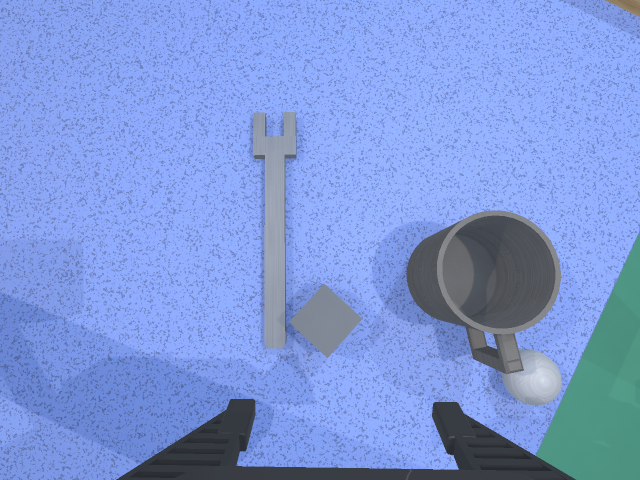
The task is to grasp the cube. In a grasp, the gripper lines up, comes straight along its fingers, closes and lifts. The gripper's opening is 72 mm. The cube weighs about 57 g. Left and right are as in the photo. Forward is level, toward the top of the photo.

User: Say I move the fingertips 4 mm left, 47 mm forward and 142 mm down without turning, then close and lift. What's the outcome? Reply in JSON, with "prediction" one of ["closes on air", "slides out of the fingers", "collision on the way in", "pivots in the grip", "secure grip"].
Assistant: {"prediction": "slides out of the fingers"}

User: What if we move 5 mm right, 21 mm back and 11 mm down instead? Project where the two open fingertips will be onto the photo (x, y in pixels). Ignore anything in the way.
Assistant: (269, 451) and (438, 453)

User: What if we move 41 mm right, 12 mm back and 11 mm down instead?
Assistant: (354, 428) and (521, 431)

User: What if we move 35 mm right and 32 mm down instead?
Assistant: (339, 387) and (486, 390)

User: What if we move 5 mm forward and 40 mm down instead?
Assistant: (268, 374) and (409, 376)
